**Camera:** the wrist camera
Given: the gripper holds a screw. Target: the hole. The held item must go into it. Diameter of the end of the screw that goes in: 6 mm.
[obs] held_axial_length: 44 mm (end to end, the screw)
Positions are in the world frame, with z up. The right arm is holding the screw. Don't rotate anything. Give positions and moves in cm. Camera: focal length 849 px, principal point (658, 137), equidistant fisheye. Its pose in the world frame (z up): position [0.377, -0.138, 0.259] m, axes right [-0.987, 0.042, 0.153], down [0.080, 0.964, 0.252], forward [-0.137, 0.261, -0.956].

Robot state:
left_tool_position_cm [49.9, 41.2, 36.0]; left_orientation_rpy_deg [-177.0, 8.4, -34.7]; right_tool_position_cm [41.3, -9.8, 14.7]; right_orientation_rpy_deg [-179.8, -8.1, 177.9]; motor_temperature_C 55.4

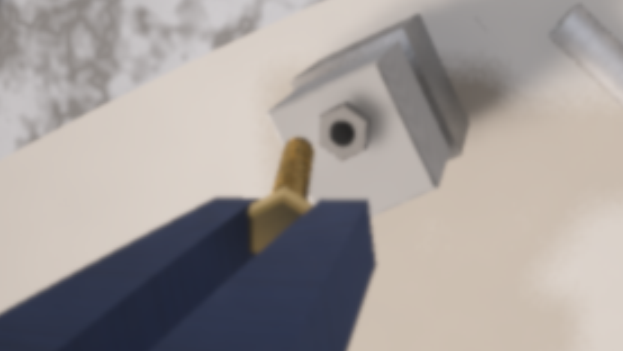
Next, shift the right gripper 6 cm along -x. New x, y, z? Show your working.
Now at [41.3, -9.8, 14.7]
Move by [-6.0, 0.0, 0.0]
x: 41.3 - 6.0 = 35.3
y: -9.8 + 0.0 = -9.8
z: 14.7 + 0.0 = 14.7
So: [35.3, -9.8, 14.7]
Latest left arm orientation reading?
[-177.0, 8.4, -34.7]
